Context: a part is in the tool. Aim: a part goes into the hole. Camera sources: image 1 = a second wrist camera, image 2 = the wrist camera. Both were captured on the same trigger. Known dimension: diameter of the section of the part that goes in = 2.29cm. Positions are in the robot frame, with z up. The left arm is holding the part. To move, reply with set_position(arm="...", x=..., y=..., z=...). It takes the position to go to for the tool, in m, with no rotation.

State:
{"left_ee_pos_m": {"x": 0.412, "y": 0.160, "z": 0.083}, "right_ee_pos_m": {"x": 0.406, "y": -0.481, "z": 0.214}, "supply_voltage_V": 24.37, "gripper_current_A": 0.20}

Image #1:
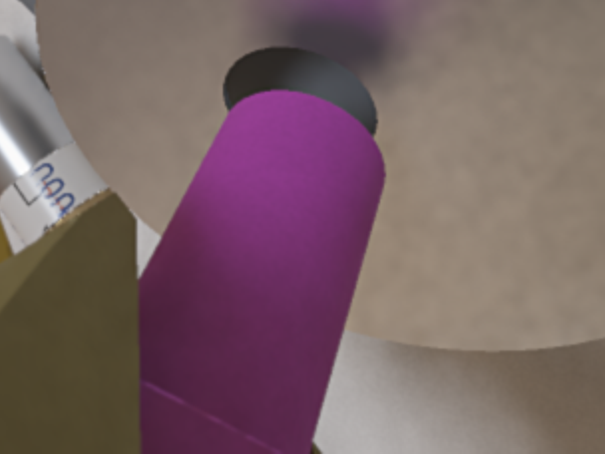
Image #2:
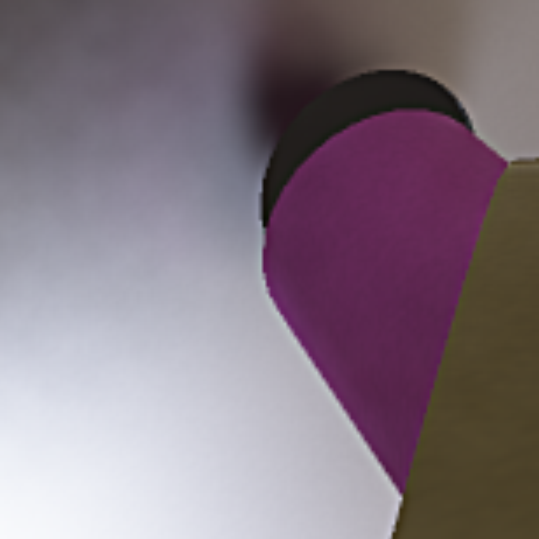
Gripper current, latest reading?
0.20 A

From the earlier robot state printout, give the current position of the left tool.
{"x": 0.412, "y": 0.160, "z": 0.083}
